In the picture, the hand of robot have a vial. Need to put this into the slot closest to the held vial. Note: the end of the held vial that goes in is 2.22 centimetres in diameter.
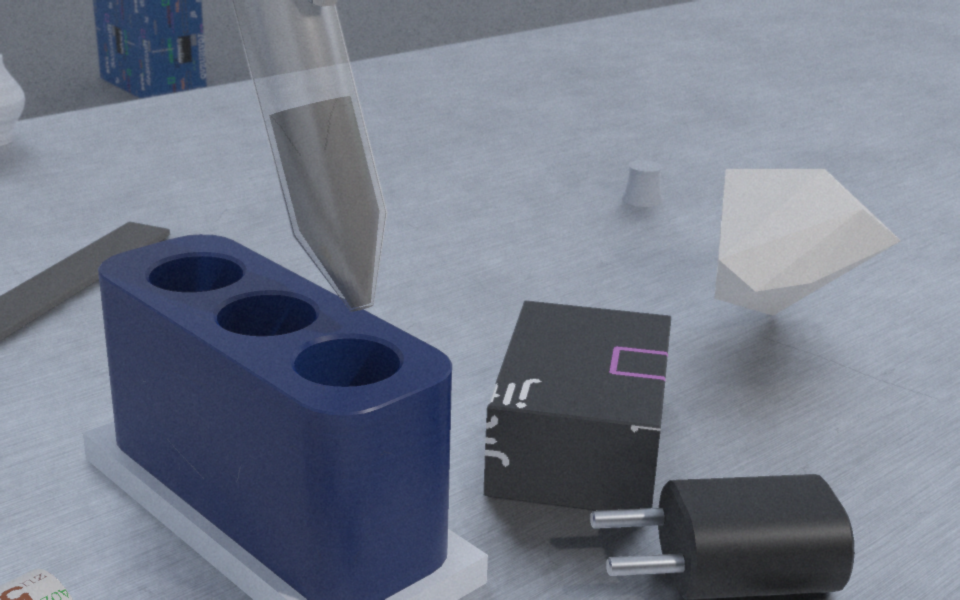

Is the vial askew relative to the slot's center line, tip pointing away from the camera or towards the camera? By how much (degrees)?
Towards, 19°

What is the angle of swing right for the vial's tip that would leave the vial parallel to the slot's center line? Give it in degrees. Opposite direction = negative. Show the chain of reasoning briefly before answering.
Tip at (361, 308)
50 mm back along its center line: (307, 95)
If it were straight, that would be at (359, 98)
The difference has a component of 53.6 px left
At about 4.57 px/mm, that's 53.6 / 4.57 = 11.7 mm
Its upper end leans asin(11.7 / 50) = 14° that way, so its tip points right
Answer: -14

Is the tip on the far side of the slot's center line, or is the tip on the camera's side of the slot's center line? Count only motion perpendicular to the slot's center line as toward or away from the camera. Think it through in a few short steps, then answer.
Tip at (361, 308), slot at (347, 359)
Gap along the axis ≈ 7.7 mm
Pushed straight in, it lands at (362, 338)
Its miss has a component of 20.8 px away from the camera
Scale that way ≈ 2.02 px/mm
Offset = 20.8 / 2.02 = 10.3 mm
Answer: Far side
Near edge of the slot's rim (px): (347, 384)
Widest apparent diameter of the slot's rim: 106 px
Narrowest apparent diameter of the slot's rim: 50 px
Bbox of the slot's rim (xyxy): [294, 335, 399, 384]
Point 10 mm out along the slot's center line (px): (346, 319)
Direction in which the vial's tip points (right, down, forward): [0.23, 0.96, 0.13]
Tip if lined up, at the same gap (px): (346, 328)
